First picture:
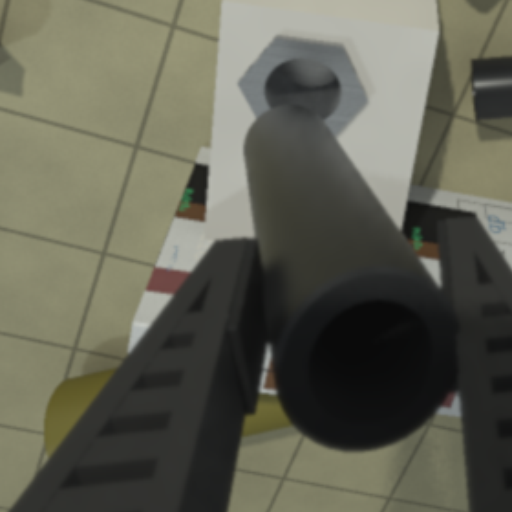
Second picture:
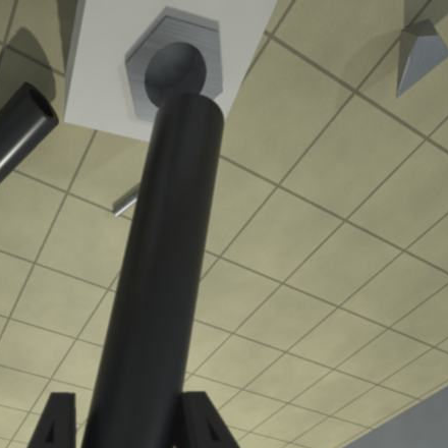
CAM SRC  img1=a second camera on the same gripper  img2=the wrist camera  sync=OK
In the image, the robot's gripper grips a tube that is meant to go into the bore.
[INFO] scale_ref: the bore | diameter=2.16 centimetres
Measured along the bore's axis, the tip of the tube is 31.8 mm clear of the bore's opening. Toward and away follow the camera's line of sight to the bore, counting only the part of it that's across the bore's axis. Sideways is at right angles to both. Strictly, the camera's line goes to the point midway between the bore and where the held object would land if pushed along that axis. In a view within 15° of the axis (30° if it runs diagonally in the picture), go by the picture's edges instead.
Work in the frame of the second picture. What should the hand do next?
Swing the tube's rear end 22° right and 11° toward the camera, pivoting on its tip. Shift the tube 1.3 mm right and 2.1 mm toward the camera. Then push it straight in.

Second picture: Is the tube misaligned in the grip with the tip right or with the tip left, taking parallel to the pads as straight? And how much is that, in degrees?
Right, 13°

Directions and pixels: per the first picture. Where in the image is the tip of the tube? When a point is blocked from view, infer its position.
(288, 147)

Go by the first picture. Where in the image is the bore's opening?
(303, 92)

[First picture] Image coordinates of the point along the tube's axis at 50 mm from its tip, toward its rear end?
(309, 200)

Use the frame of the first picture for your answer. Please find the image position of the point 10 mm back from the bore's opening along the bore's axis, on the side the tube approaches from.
(299, 110)

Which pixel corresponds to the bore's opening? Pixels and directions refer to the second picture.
(175, 78)

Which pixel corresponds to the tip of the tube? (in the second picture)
(188, 124)

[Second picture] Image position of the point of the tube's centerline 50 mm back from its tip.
(162, 260)

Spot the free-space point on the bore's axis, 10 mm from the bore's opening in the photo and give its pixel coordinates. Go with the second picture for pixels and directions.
(179, 89)

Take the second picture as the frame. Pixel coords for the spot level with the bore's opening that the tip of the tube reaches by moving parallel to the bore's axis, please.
(174, 86)

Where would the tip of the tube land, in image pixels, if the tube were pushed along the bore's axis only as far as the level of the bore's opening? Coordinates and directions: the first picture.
(302, 84)
